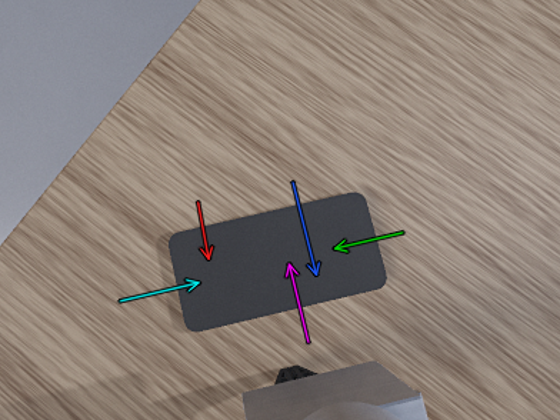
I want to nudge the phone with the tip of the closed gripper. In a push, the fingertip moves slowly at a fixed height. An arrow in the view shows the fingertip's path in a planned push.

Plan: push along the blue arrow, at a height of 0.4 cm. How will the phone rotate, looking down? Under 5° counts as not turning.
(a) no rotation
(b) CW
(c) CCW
b
